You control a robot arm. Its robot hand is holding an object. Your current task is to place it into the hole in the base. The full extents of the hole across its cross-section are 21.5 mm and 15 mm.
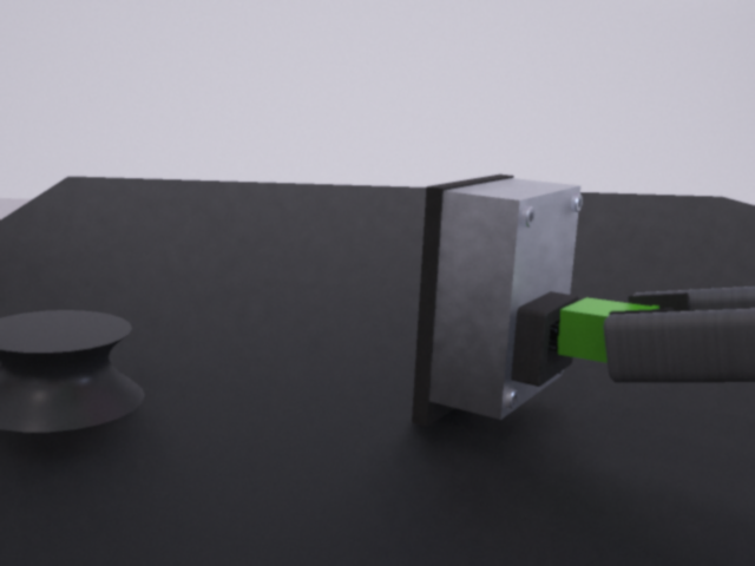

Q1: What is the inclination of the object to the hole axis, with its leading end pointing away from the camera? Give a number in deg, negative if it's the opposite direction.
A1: 4
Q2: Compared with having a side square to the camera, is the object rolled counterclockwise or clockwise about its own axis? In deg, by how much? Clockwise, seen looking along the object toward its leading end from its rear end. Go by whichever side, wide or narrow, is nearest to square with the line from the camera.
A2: Counterclockwise, 15 degrees
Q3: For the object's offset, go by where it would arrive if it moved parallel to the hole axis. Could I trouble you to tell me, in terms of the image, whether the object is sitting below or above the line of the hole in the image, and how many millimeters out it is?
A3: Above, 5.5 mm
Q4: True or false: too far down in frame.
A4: False
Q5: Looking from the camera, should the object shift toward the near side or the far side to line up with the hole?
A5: Far side
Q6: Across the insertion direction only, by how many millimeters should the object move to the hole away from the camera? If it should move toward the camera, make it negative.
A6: +2.3 mm
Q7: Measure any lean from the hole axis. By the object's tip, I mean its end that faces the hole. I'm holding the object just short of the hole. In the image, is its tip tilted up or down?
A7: Down
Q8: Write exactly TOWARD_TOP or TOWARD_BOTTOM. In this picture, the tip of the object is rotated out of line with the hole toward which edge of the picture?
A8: TOWARD_BOTTOM
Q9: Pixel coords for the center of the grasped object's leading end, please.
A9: (572, 325)
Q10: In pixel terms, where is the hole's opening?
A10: (560, 340)
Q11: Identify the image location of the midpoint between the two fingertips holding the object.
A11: (622, 335)
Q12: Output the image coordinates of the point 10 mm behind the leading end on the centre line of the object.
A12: (601, 329)
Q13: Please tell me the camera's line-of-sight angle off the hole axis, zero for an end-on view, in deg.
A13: 72 degrees
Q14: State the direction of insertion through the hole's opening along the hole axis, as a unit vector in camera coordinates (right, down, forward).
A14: [-0.85, -0.16, 0.50]
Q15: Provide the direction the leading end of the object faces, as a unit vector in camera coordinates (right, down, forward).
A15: [-0.82, -0.12, 0.56]
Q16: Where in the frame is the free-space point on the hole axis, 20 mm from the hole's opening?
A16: (620, 352)
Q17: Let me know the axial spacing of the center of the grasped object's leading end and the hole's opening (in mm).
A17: 3.7 mm
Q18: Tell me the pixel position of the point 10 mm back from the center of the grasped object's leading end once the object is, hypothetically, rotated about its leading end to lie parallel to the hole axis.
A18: (602, 331)
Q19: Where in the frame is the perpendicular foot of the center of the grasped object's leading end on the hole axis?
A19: (570, 342)
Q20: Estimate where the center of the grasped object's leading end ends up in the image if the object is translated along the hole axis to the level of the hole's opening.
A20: (561, 323)
